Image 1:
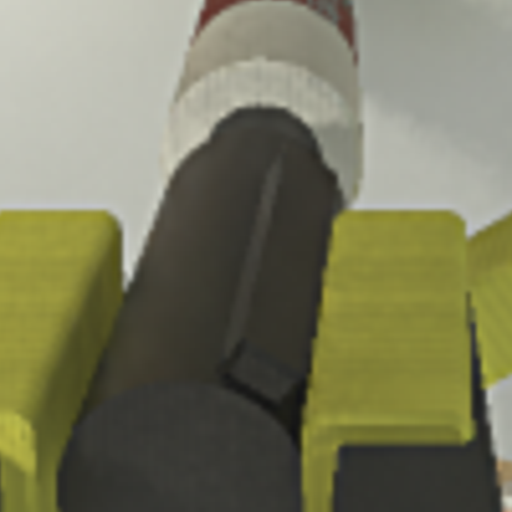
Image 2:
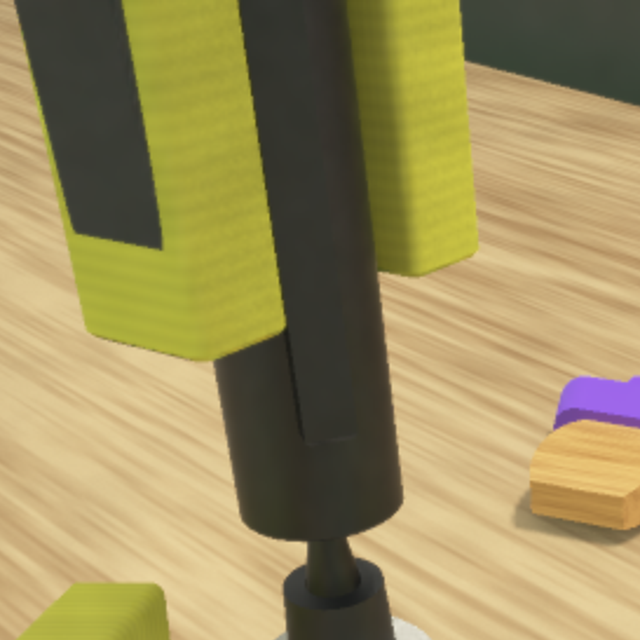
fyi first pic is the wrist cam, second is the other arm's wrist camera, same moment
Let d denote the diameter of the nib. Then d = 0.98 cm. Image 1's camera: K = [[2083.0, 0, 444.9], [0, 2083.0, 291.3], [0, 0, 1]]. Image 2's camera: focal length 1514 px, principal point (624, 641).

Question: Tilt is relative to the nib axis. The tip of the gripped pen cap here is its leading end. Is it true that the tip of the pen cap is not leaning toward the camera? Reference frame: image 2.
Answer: No
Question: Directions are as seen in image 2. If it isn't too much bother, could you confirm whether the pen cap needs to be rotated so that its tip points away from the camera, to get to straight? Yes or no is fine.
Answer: Yes
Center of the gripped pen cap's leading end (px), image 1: (255, 215)
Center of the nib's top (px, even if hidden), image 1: (257, 208)
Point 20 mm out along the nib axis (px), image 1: (247, 289)
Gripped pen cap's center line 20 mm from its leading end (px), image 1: (229, 316)
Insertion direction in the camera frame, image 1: [-0.05, -0.31, 0.95]
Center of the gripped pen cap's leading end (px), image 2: (323, 507)
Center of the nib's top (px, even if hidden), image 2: (325, 527)
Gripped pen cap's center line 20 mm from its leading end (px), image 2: (289, 275)
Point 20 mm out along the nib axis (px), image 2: (293, 306)
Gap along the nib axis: 2.0 mm
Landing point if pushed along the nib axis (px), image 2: (325, 527)
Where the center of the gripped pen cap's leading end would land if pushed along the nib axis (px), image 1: (256, 208)
